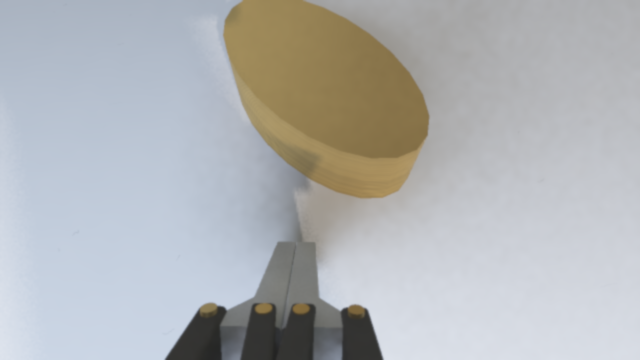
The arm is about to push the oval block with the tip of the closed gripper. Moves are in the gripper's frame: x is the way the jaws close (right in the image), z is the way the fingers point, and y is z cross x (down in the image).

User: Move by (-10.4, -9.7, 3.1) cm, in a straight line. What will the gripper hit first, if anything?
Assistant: Nothing

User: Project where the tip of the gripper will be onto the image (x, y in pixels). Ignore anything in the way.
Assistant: (71, 33)
